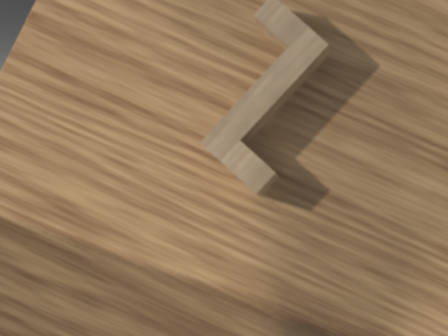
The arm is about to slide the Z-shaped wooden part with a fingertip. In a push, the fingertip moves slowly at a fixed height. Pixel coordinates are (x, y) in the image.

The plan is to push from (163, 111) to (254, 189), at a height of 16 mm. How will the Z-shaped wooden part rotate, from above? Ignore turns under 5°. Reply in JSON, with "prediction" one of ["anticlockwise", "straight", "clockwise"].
{"prediction": "anticlockwise"}
